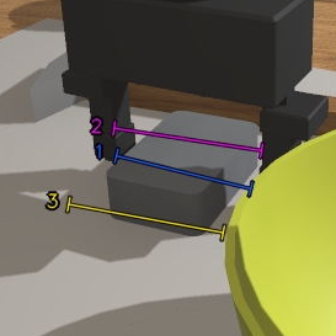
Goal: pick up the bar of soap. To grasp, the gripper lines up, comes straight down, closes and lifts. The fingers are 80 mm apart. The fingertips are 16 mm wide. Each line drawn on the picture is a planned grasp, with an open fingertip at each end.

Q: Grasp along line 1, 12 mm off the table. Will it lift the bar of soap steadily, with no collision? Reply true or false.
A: true
